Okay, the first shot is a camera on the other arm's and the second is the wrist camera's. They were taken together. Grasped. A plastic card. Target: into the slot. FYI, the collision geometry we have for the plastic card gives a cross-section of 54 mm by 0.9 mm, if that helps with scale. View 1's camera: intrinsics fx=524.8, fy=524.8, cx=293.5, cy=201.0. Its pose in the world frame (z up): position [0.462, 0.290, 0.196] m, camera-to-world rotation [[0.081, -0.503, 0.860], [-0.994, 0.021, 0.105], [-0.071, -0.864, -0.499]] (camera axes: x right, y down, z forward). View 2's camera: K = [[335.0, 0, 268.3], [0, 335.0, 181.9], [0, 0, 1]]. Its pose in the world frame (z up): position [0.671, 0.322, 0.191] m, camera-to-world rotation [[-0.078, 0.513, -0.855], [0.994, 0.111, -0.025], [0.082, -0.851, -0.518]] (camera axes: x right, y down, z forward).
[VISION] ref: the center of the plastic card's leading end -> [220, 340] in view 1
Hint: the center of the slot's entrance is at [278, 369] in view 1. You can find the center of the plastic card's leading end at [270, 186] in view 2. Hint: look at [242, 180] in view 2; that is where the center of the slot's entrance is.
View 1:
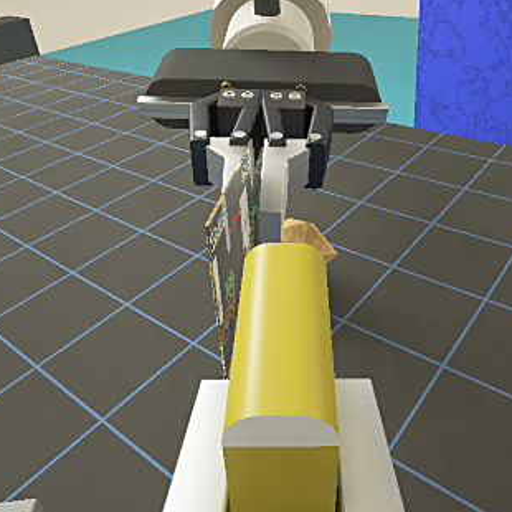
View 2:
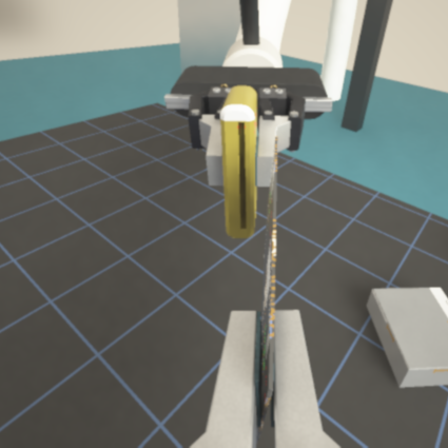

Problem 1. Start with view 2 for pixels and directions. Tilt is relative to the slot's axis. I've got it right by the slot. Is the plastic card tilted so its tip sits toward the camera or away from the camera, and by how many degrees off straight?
Tip toward the camera, 15°

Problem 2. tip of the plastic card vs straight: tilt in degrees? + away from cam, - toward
-15°

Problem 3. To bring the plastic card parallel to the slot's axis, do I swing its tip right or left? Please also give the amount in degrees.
1° left

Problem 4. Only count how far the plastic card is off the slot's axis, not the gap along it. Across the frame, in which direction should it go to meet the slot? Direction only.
left

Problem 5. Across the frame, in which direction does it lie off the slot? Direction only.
right

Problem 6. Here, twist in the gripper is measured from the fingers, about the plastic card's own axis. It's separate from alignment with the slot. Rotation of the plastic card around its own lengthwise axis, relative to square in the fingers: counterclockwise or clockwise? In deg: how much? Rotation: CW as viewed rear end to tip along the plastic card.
5° clockwise

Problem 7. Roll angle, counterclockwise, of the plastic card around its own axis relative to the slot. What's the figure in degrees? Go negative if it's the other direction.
-3

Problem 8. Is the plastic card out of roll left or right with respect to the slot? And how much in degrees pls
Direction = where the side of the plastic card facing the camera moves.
3° right

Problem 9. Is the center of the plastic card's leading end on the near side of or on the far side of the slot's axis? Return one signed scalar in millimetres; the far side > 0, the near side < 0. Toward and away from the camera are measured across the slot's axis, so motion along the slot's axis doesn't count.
-2.1

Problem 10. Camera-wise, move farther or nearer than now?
Farther
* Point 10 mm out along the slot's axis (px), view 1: [280, 333]
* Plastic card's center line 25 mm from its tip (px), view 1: [235, 287]
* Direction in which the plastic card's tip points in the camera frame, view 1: [-0.03, 0.30, -0.95]
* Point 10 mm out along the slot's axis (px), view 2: [241, 191]
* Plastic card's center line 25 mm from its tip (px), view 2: [269, 230]
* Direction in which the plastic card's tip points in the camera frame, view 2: [0.03, -0.69, 0.72]
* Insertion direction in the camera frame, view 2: [0.00, -0.48, 0.88]
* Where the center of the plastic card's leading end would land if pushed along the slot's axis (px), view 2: [270, 178]
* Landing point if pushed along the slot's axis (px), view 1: [216, 365]

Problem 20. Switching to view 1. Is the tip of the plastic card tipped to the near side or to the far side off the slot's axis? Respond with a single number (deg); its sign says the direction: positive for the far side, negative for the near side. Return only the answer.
-14

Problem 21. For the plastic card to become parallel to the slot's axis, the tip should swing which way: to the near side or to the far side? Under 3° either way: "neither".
Far side

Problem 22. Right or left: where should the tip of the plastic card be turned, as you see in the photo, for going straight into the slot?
right

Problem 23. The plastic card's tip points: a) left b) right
a
